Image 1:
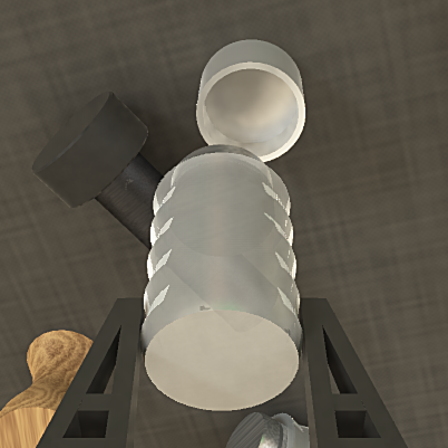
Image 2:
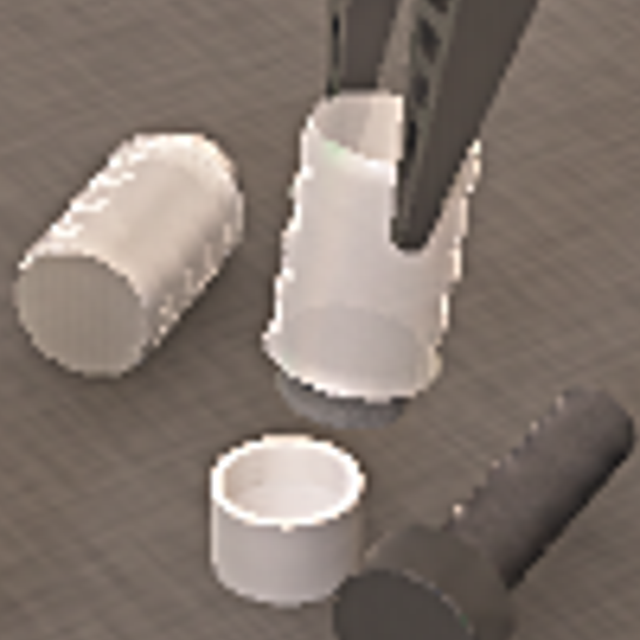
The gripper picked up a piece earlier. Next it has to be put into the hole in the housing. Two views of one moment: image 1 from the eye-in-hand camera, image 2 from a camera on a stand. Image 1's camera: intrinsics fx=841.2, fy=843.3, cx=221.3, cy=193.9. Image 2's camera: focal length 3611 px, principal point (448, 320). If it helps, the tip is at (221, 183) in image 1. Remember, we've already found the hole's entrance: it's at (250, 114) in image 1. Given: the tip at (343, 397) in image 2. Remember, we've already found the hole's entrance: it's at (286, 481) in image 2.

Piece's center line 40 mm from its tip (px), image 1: (221, 325)
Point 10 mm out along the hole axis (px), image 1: (250, 132)
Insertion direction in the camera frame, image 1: [0.04, -0.47, 0.88]
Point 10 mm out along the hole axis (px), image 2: (285, 431)
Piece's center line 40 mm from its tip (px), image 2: (386, 176)
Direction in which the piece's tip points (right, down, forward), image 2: [-0.18, 0.87, 0.46]
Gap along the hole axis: 18.9 mm
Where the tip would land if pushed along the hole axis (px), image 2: (342, 492)
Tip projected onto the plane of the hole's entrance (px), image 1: (224, 145)
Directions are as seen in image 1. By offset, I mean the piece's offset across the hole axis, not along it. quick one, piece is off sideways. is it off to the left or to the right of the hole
to the left
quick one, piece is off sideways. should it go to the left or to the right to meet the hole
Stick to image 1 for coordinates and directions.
to the right
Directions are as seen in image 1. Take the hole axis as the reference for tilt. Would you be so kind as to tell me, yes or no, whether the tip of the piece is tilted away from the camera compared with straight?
No
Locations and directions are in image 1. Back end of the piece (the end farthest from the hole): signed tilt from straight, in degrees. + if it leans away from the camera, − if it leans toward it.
11°
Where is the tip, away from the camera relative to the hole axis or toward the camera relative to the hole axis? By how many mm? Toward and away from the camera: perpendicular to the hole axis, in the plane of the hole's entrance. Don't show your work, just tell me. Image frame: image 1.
Away, 8.1 mm
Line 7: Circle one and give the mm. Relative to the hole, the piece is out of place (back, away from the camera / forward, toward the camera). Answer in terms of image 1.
Back, away from the camera, 8.1 mm
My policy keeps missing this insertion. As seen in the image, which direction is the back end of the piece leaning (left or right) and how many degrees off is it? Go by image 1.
Right, 2 degrees
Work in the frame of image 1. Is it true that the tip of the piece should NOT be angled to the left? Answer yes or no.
yes
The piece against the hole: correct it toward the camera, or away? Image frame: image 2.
away
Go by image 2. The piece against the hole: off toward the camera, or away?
toward the camera
